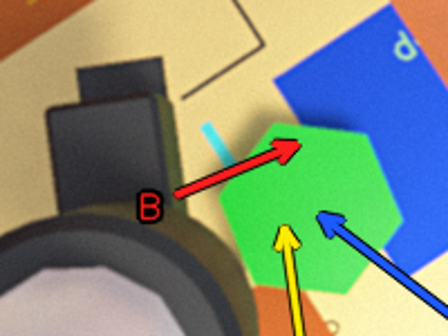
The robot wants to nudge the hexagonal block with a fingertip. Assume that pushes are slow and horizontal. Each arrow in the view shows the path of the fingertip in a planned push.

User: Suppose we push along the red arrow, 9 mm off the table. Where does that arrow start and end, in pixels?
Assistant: From (177, 194) to (295, 145)

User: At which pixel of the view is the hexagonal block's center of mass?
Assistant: (309, 207)

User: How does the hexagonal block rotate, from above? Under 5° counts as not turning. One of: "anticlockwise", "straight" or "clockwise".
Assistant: clockwise
